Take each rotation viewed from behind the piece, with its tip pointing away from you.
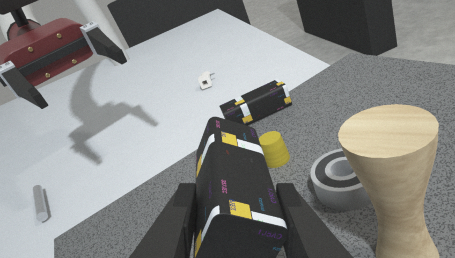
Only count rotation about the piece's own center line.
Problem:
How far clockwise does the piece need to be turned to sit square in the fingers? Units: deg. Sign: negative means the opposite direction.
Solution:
-20
